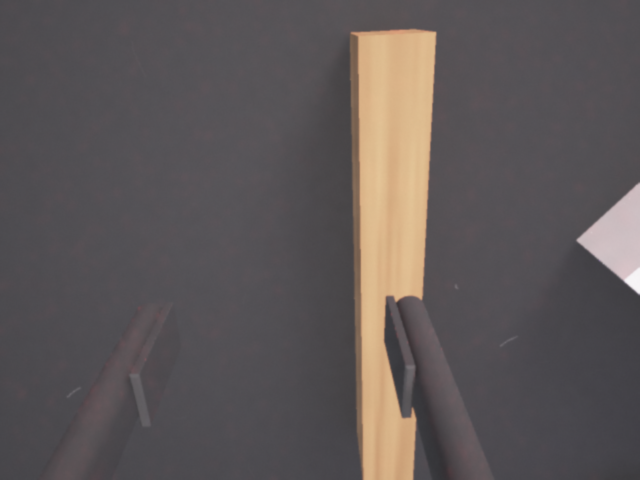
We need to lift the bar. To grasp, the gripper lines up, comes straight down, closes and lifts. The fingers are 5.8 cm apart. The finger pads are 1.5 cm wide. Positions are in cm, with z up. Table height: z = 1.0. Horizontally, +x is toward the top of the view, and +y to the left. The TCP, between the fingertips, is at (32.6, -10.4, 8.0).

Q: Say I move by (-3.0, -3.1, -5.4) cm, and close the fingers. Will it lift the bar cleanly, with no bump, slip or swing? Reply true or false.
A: true

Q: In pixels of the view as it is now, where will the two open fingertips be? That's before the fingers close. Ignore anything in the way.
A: (294, 306) and (435, 302)

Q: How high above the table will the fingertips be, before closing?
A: 1.5 cm

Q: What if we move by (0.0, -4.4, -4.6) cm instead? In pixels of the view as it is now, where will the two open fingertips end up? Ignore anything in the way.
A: (328, 249) and (484, 245)

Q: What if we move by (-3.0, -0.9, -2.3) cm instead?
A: (231, 356) and (395, 351)

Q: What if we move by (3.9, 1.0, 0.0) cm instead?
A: (116, 192) and (352, 186)
